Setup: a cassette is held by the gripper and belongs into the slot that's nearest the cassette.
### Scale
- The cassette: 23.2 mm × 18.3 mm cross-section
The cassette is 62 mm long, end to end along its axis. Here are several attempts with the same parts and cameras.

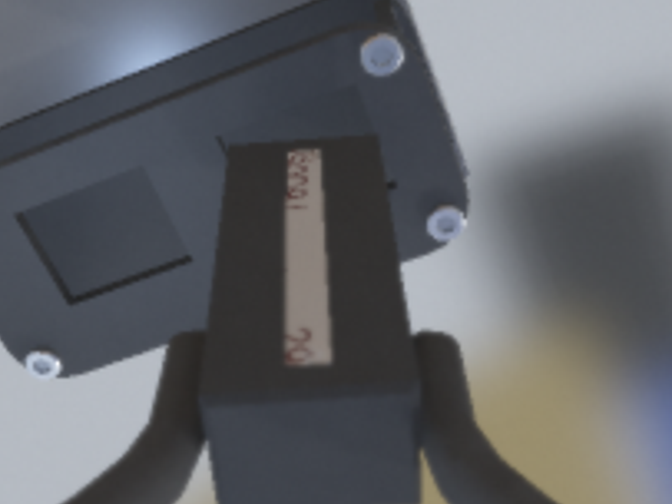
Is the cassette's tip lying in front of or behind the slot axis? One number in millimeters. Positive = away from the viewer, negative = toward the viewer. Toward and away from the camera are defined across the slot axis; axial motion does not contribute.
1.9

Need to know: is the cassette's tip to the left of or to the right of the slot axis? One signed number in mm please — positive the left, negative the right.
-0.1

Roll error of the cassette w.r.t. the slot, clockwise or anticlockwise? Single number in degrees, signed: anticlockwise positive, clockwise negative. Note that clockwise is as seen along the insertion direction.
-18

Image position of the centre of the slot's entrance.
(307, 162)

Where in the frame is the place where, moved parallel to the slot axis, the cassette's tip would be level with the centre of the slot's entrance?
(308, 173)

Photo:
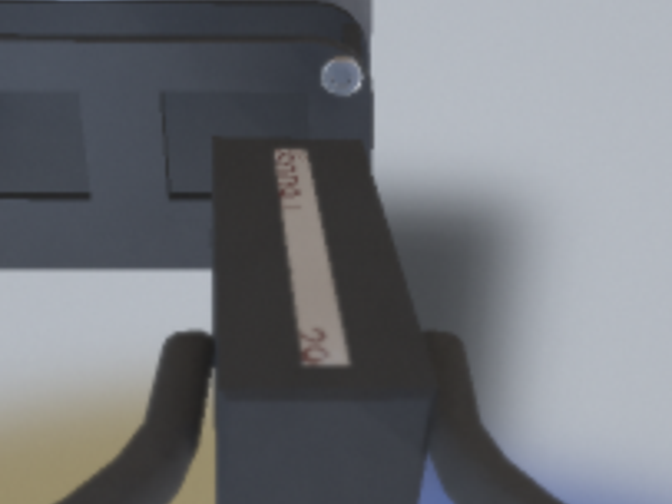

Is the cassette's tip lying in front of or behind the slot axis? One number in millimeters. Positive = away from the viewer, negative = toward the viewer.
1.0

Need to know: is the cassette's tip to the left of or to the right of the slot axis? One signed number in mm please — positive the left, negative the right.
-8.7

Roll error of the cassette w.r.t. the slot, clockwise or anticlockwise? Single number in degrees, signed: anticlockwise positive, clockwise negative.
-4

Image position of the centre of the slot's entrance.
(236, 147)

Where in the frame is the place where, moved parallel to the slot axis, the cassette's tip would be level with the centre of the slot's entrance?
(286, 160)

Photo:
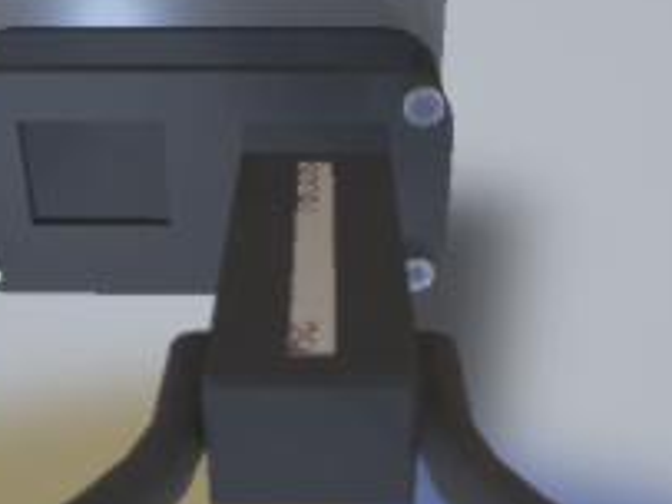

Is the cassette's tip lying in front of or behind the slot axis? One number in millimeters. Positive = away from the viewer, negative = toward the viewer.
0.0

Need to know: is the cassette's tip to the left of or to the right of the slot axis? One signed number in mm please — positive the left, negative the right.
0.0

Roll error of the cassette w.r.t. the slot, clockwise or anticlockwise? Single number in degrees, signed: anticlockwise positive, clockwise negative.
0

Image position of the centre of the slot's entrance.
(316, 175)

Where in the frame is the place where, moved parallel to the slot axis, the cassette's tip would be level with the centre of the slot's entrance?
(316, 175)

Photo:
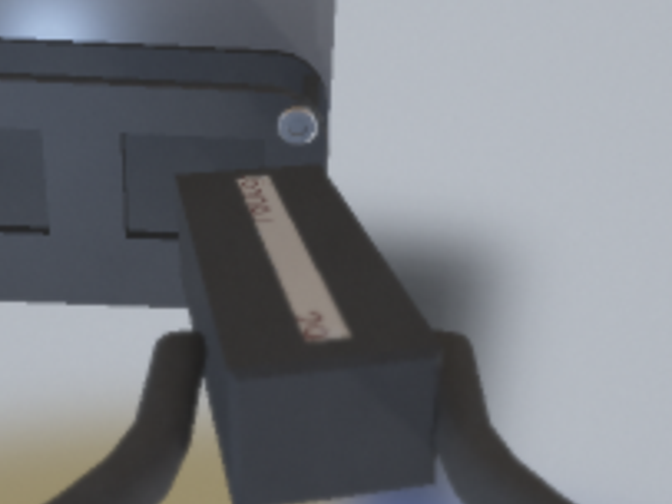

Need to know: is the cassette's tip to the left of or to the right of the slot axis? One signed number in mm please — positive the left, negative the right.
-10.2

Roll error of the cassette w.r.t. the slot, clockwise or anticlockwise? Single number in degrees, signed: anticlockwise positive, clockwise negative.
3

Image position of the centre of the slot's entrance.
(193, 189)

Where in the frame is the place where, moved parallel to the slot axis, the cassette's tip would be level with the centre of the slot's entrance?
(254, 190)

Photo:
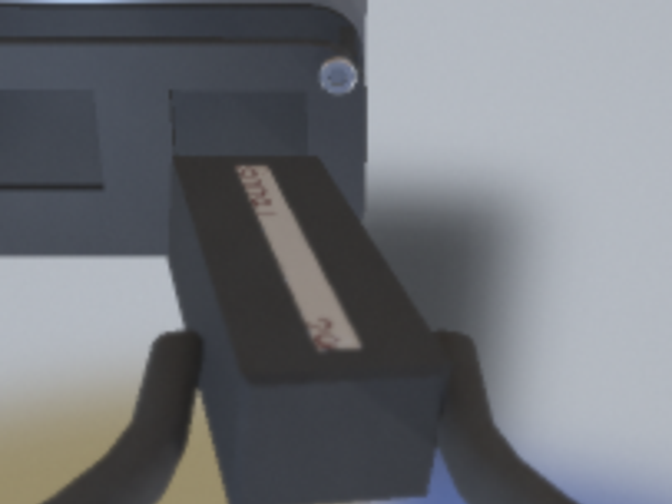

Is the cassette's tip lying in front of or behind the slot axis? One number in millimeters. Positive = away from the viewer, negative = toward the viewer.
0.8

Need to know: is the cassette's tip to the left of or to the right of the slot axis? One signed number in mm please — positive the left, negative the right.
-2.2

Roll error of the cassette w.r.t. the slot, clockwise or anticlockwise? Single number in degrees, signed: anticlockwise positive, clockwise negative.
-6

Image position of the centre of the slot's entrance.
(239, 142)

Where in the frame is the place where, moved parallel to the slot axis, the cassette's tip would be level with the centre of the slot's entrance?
(251, 148)

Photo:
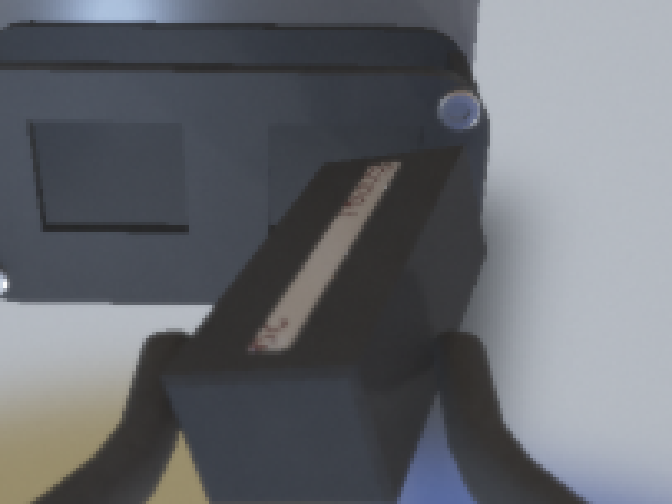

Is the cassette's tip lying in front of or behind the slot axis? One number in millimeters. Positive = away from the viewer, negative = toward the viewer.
3.5

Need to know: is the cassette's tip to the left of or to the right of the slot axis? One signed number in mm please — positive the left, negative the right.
-9.7

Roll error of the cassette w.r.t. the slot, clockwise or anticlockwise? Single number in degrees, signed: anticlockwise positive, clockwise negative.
16

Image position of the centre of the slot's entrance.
(343, 181)

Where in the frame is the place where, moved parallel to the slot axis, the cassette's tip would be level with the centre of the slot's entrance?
(405, 194)

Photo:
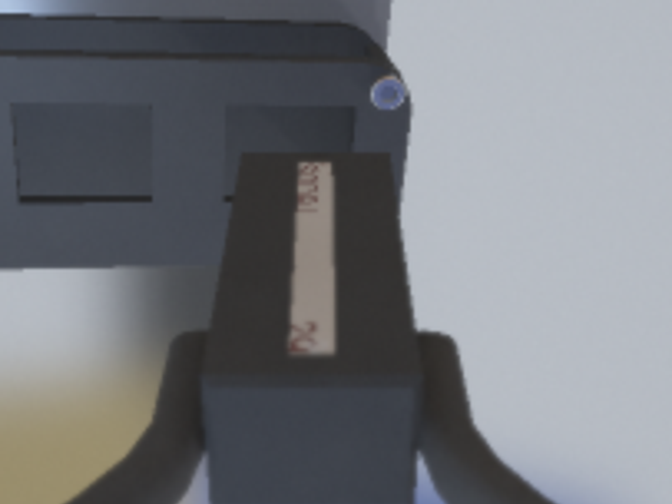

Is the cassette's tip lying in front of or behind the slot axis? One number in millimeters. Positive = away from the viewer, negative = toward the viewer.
-3.9

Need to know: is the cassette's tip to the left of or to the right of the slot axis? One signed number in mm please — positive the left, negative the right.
-1.5

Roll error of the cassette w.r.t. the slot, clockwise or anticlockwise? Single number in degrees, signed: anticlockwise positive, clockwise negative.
4

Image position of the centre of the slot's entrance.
(289, 154)

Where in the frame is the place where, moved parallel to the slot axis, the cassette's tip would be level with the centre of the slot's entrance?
(290, 134)

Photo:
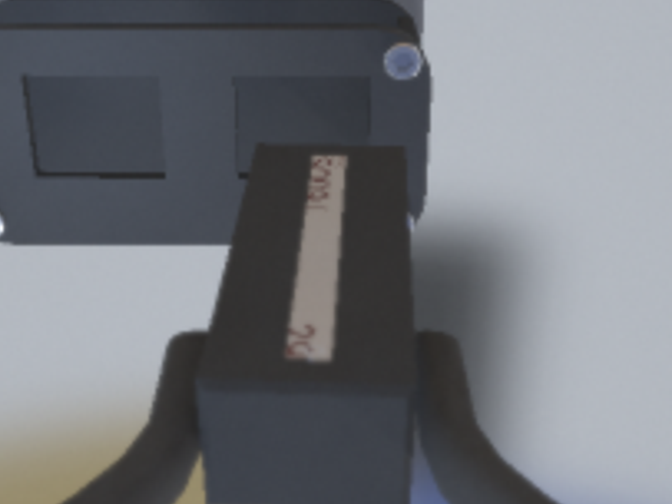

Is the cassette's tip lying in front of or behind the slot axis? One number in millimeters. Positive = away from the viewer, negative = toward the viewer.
2.3

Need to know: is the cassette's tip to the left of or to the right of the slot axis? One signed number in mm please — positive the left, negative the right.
-5.0

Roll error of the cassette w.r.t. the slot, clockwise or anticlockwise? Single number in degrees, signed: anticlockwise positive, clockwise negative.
0

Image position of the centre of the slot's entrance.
(302, 128)

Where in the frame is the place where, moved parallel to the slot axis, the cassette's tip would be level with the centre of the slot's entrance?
(330, 141)
